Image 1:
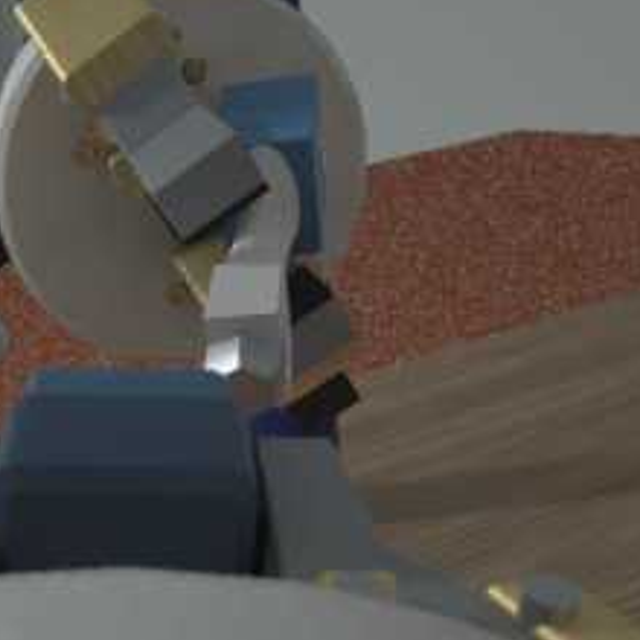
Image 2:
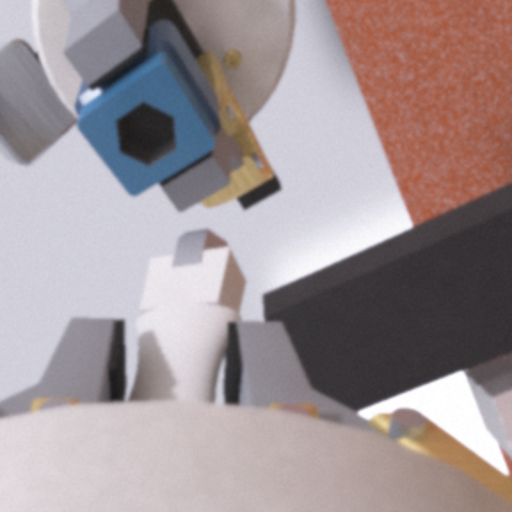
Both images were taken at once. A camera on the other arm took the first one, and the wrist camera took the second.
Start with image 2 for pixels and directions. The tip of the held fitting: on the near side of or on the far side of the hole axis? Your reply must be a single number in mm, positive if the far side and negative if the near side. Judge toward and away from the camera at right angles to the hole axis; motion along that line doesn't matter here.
9.5
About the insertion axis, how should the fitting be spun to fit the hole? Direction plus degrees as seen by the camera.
CCW 11°
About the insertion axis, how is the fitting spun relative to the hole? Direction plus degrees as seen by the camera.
CW 11°
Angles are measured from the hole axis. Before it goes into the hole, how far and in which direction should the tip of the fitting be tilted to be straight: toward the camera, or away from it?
16° away from the camera
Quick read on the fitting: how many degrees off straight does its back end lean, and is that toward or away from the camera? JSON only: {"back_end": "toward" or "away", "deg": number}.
{"back_end": "away", "deg": 16}
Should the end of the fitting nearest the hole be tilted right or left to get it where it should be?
left
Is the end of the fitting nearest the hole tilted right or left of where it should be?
right
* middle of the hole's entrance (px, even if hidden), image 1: [127, 462]
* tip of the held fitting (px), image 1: [243, 393]
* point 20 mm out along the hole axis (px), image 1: [131, 381]
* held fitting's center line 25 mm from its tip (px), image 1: [258, 275]
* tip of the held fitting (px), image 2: [204, 244]
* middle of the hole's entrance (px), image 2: [146, 135]
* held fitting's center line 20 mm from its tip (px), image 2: [185, 329]
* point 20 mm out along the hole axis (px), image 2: [142, 181]
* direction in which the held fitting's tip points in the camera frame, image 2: [0.19, -0.86, 0.48]
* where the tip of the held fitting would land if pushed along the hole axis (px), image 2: [201, 178]
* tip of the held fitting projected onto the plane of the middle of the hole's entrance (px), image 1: [258, 500]
